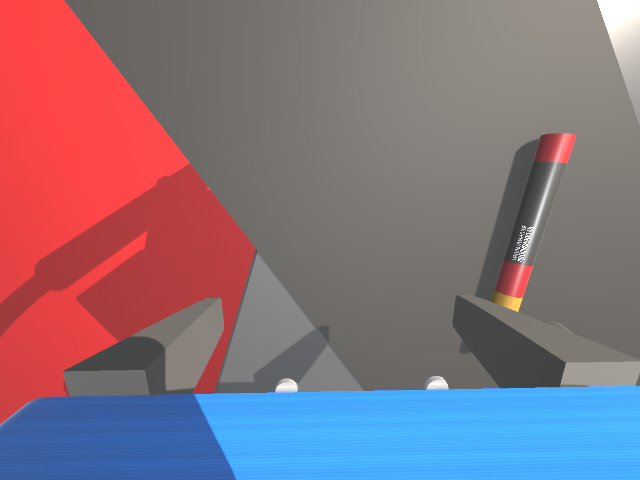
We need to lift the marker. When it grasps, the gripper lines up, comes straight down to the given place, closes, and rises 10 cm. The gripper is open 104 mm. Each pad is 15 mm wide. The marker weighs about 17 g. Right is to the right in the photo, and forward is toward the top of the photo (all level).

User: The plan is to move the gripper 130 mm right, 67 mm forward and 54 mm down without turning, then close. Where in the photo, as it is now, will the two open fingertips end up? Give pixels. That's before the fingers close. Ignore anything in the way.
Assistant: (462, 164) and (632, 163)

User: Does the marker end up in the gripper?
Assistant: Yes.

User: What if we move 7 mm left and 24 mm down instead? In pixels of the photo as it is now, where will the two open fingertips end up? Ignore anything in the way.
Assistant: (226, 289) and (418, 287)
